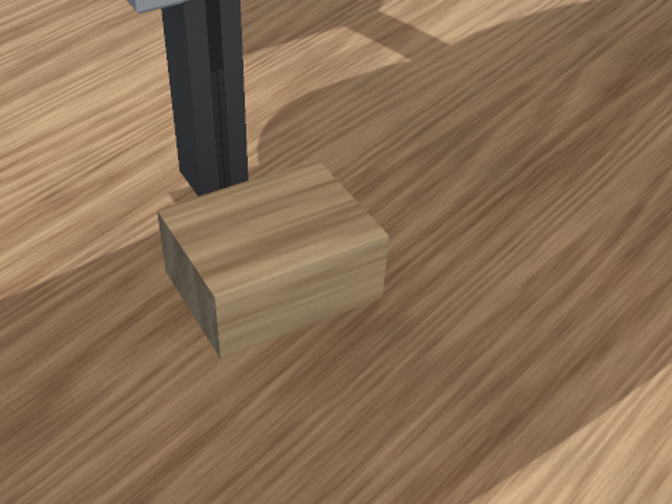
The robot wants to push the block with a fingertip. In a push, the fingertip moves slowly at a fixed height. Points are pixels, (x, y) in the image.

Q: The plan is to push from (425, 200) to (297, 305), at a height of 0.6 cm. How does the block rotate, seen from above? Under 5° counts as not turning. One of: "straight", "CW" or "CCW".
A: CW
